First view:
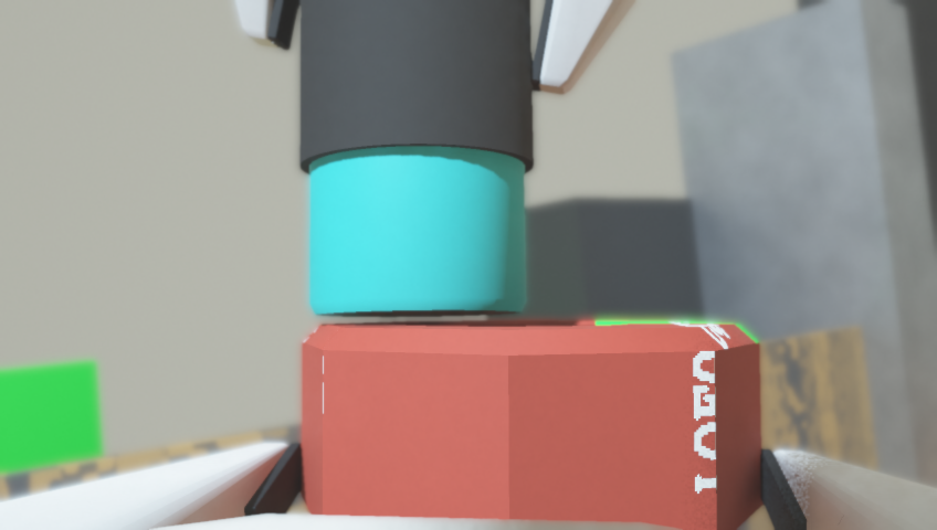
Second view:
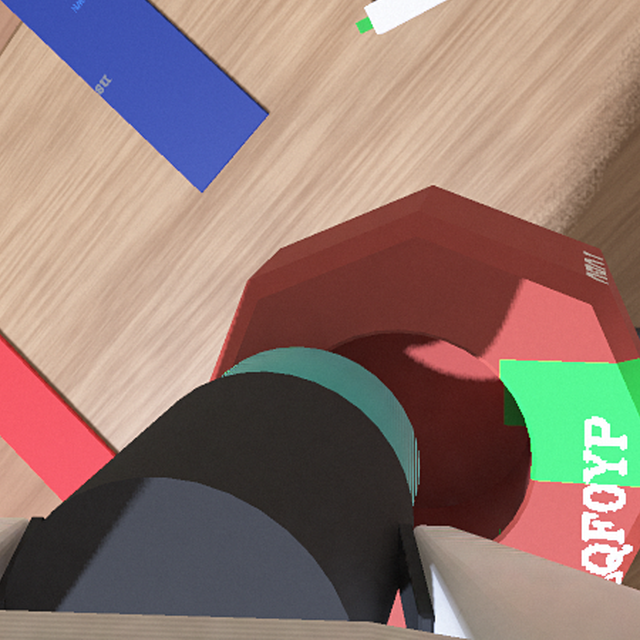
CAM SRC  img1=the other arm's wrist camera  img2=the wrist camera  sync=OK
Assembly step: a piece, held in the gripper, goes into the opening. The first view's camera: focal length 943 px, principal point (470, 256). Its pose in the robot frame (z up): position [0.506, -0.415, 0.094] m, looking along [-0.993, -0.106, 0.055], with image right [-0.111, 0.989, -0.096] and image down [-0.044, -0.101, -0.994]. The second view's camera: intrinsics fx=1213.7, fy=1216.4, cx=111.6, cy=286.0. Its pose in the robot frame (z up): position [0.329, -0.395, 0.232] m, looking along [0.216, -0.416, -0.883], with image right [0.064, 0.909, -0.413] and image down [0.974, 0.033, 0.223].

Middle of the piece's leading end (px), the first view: (418, 314)
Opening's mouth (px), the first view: (508, 323)
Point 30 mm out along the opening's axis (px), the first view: (506, 94)
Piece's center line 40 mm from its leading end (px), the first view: (416, 17)
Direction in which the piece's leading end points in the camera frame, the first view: [0.01, 0.99, -0.10]
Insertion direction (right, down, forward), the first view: [0.00, 1.00, -0.05]
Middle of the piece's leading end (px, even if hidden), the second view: (304, 455)
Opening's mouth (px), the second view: (400, 454)
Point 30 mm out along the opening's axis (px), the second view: (368, 560)
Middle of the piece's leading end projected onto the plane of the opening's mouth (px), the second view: (306, 452)
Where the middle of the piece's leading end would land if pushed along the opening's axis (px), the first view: (418, 323)
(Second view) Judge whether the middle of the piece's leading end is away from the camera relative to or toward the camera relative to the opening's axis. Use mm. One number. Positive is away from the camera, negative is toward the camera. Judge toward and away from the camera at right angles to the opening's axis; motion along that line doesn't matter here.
+4.8
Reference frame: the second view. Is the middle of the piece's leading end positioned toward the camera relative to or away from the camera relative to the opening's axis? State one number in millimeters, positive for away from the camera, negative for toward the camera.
+4.8
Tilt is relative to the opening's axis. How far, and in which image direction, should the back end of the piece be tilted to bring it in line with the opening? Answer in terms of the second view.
2° to the right
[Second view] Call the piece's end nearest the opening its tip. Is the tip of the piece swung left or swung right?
It's swung right.
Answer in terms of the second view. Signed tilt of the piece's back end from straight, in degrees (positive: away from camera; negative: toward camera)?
-2°
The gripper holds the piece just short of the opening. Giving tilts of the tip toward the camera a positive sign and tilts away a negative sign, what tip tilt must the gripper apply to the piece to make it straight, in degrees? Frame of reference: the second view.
+2°
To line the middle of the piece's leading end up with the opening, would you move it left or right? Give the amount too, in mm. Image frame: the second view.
Right, 10.6 mm
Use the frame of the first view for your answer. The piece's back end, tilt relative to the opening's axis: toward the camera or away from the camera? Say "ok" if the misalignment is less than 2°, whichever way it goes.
Away
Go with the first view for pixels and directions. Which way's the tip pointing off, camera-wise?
Toward the camera.
